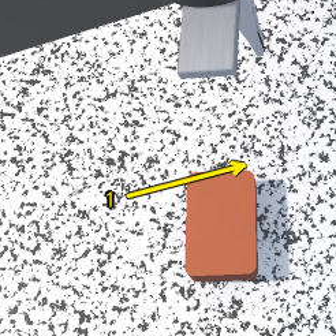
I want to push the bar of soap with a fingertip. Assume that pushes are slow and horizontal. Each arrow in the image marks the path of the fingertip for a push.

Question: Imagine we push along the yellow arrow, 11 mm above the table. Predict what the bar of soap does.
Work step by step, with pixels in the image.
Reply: The push goes from [128, 195] to [243, 165].
In the image, it goes mostly right.
The center of mass is at [222, 225].
The push's line passes above the center of mass.
Pushing right, above the center of mass, turns it clockwise.
Answer: It slides, and turns clockwise by about 35° (seen from above).
